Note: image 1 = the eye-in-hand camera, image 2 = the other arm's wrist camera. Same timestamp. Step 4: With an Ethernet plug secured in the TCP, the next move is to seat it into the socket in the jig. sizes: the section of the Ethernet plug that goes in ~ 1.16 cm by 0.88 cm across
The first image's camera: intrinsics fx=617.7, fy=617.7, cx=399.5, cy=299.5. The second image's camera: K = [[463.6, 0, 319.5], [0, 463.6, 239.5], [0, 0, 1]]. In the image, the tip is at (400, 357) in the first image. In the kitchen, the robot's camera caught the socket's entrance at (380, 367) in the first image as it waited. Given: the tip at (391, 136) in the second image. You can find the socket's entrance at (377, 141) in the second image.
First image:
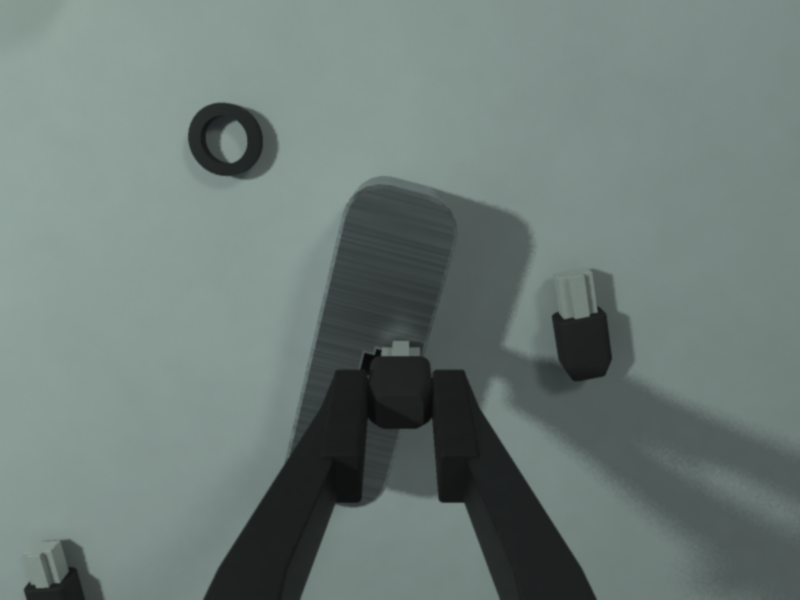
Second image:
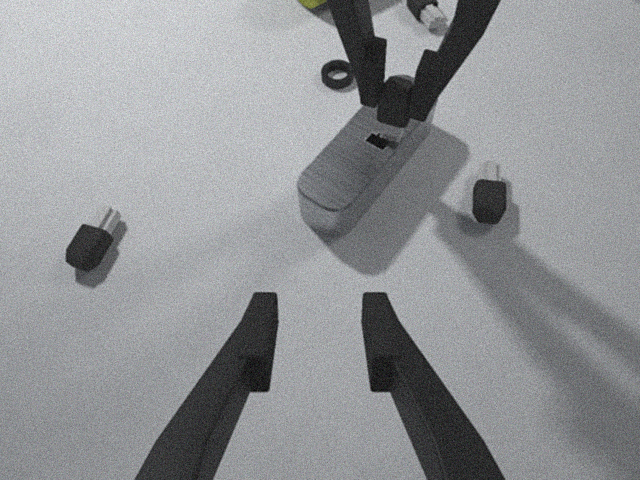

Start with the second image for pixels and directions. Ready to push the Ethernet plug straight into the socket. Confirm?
Not yet. Turn the Ethernet plug 14.5 degrees clockwise, as seen from its back end. Move the Ethernet plug 7.3 mm left and 2.9 mm closer to the camera. Then guide it straight in.
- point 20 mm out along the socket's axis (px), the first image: (378, 394)
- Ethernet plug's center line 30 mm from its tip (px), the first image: (399, 398)
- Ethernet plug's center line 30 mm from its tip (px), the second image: (396, 96)
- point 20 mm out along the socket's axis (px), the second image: (380, 116)
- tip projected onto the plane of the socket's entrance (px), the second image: (390, 138)
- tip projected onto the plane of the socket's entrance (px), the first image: (401, 354)
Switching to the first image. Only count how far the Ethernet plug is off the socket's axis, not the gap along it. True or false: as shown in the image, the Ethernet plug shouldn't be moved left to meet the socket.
False
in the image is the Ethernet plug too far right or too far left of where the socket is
too far right
